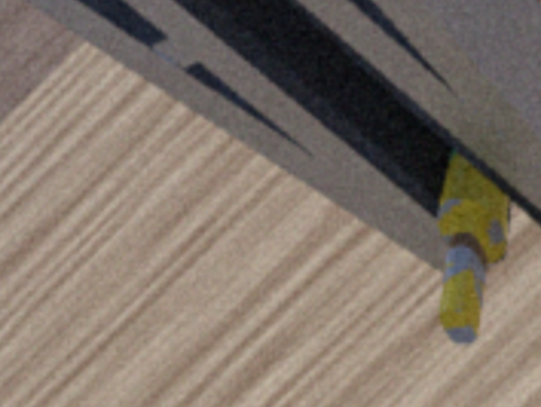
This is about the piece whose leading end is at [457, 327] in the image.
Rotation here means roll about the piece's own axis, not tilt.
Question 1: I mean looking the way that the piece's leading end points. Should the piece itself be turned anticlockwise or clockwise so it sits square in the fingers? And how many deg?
19 degrees clockwise
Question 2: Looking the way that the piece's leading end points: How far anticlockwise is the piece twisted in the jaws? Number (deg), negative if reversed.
19
